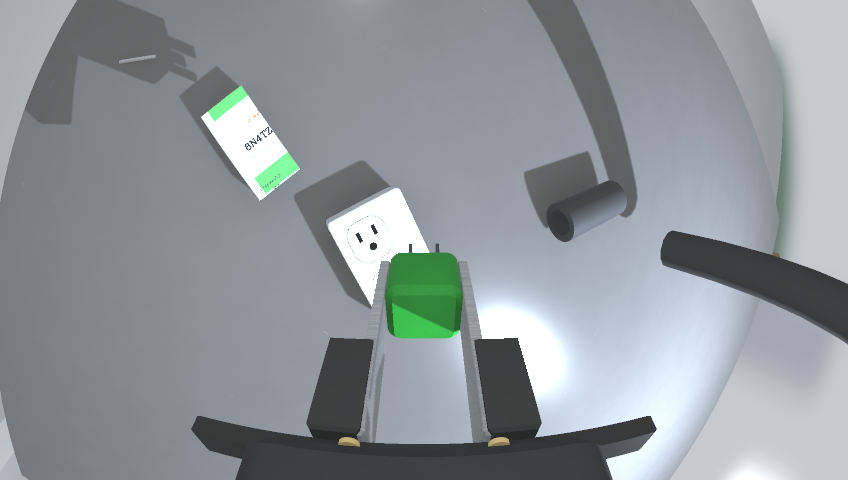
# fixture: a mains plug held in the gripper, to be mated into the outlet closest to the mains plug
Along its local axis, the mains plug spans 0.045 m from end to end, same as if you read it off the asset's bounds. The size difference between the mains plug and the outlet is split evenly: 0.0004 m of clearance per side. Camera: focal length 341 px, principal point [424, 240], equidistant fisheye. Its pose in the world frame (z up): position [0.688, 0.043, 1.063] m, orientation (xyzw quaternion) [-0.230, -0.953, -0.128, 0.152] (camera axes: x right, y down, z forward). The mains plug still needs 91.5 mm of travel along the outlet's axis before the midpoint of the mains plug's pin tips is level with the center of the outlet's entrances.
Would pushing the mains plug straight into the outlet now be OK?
No. Swing the mains plug's tail end 19.4 deg to the right and 17.5 deg toward the top of the picture, pivoting on its tip. Turn it 22.1 deg anticlockwise, as seen from its tail end. Move the mains plug 8.7 mm to the left and 6.2 mm toward the bottom of the picture. Then guide it straight in.

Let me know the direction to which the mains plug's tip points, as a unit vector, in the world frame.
[-0.43, -0.13, -0.89]

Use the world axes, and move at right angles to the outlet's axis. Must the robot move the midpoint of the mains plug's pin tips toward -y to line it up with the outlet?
No

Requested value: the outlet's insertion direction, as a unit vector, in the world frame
[0.00, 0.00, -1.00]

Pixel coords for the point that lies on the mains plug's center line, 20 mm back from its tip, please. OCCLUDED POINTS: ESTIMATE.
[423, 281]

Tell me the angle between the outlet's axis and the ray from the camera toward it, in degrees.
15.2 deg

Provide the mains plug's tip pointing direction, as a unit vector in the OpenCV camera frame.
[0.00, -0.47, 0.88]

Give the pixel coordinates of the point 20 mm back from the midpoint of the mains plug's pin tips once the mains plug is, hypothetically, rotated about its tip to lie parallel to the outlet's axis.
[439, 268]

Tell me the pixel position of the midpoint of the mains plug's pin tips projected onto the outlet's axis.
[407, 271]

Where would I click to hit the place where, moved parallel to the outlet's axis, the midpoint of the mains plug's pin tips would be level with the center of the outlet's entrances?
[381, 230]
